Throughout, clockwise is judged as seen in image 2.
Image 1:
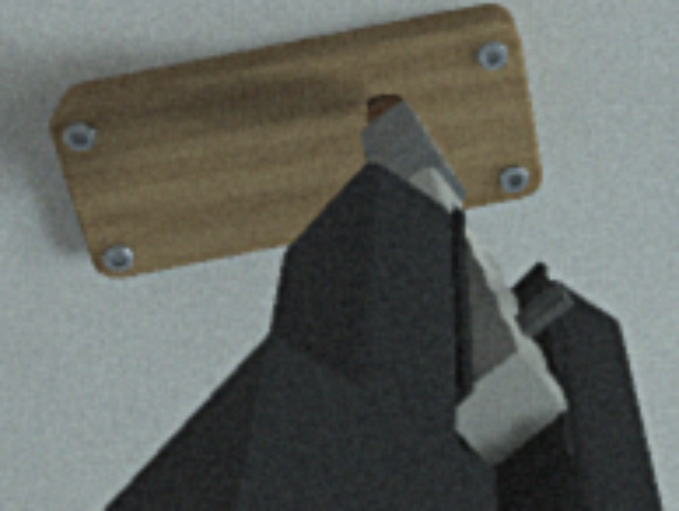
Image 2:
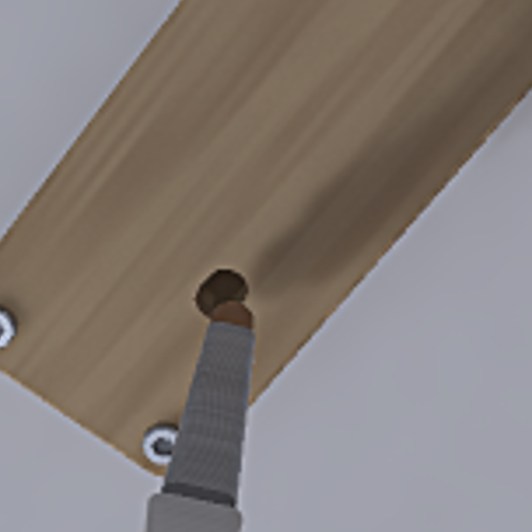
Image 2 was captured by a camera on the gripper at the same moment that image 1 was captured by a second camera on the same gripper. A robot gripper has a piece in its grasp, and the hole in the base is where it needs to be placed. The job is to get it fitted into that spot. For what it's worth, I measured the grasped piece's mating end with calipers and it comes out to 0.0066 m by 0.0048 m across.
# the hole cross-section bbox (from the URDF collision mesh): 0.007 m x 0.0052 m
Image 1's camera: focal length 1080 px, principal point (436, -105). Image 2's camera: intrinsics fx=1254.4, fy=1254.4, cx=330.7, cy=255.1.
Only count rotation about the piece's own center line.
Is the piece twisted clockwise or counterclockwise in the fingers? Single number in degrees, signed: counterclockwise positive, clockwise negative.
-17
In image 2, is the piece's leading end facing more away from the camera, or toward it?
Away
